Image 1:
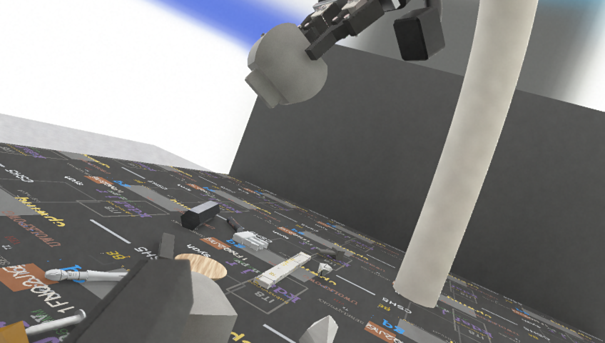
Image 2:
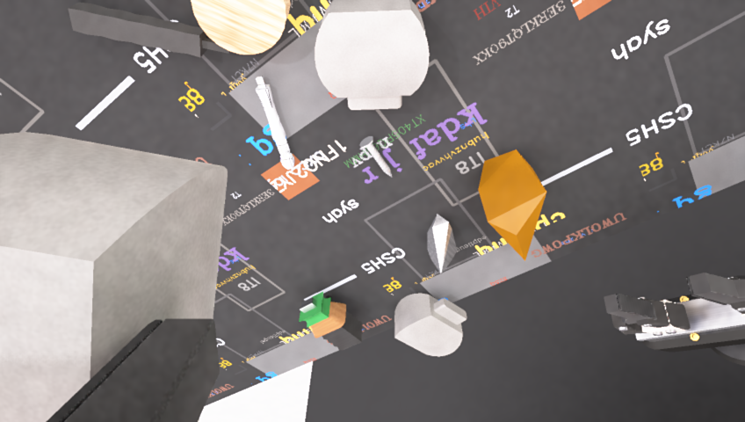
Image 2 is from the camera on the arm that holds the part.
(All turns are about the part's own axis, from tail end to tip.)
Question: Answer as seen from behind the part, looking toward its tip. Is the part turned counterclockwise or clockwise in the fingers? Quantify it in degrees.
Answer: Clockwise, 11 degrees

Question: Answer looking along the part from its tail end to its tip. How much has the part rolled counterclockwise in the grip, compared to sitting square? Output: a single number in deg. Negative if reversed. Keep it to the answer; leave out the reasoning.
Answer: -11
